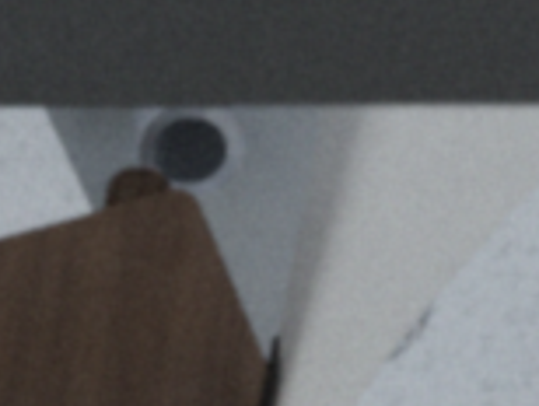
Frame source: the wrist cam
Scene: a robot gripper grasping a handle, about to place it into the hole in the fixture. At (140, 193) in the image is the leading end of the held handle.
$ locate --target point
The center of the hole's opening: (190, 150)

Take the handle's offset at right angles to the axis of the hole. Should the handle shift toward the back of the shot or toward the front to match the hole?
Toward the front
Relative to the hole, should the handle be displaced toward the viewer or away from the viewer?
Toward the viewer
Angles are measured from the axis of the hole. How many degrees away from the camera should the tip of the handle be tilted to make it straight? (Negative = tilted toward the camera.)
4°
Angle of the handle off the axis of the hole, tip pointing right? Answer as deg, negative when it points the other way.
8
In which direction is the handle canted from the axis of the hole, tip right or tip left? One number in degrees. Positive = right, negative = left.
8
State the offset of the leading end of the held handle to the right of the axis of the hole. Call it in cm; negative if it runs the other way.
-0.59
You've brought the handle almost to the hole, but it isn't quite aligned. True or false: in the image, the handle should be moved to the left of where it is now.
False
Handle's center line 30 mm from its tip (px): (108, 367)
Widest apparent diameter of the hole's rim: 75 px
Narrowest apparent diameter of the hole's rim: 67 px
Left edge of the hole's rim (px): (152, 153)
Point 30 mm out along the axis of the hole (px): (203, 300)
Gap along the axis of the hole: 0.46 cm
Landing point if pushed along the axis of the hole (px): (139, 172)
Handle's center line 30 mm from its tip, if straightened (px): (147, 350)
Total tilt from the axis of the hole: 9 degrees
